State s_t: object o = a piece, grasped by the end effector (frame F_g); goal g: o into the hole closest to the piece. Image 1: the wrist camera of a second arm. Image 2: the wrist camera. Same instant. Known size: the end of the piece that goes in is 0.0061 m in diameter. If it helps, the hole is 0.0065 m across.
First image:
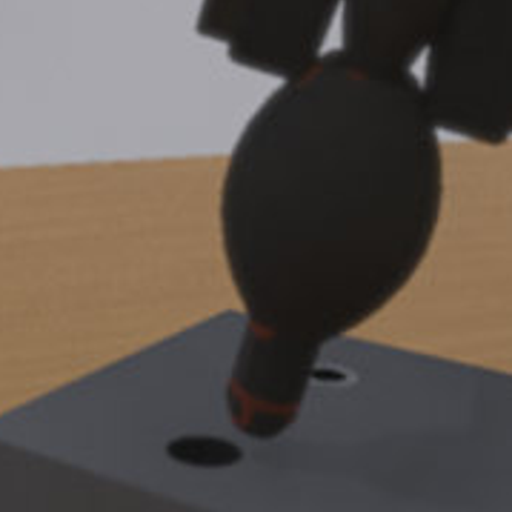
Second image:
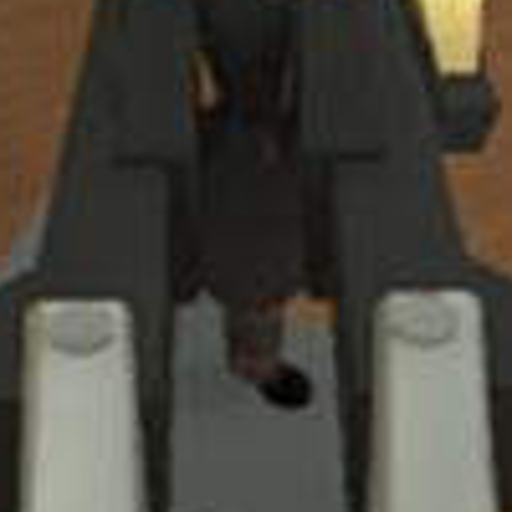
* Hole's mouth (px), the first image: (204, 451)
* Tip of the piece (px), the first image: (254, 422)
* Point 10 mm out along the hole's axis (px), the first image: (208, 336)
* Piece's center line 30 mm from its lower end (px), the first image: (361, 99)
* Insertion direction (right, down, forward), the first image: [-0.03, 0.99, 0.11]
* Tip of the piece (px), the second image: (254, 369)
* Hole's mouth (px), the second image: (285, 386)
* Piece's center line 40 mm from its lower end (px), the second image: (246, 40)
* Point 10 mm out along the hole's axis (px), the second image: (310, 328)
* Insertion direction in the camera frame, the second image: [-0.24, 0.73, 0.64]
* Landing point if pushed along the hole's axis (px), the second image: (248, 385)
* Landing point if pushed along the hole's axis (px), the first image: (253, 454)
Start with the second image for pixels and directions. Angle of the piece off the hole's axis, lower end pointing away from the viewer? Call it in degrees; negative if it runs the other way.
-5
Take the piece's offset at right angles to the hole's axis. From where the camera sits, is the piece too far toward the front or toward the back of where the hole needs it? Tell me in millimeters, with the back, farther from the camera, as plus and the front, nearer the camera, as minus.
-1.9 mm
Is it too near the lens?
Yes
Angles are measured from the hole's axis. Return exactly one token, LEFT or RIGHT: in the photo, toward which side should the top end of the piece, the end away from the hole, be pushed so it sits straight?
RIGHT
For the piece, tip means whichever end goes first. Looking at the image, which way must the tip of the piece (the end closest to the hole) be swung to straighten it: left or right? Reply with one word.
left
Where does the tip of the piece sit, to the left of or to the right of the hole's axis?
Left
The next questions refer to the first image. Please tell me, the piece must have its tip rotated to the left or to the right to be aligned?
To the right.
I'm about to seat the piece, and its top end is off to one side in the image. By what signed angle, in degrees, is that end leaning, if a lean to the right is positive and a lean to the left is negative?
13°
